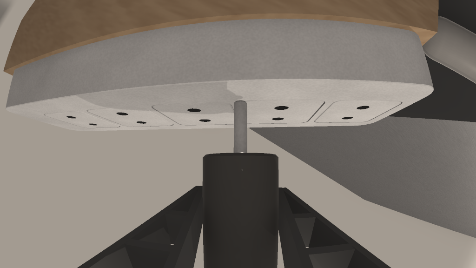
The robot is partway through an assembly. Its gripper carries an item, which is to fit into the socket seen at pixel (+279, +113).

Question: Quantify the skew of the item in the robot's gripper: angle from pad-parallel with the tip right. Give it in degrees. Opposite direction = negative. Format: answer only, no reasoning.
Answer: -1

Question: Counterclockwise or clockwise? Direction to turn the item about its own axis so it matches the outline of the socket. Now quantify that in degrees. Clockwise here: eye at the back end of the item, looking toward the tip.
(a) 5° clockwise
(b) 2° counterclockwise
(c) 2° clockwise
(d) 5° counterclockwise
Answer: d

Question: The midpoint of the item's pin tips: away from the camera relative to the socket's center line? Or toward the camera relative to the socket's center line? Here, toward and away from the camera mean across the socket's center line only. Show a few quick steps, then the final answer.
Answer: Tip at (240, 109), socket at (279, 113)
Gap along the axis ≈ 1.4 mm
Pushed straight in, it lands at (240, 105)
Its miss has a component of 9.0 px toward the camera
Scale that way ≈ 0.65 px/mm
Offset = 9.0 / 0.65 = 13.8 mm
Answer: toward

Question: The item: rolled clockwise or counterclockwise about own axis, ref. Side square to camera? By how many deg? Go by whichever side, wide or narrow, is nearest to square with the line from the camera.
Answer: 0°
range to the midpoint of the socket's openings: 10.0 cm
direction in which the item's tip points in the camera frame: [0.00, -0.98, 0.18]
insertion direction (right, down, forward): [0.00, -0.98, 0.18]
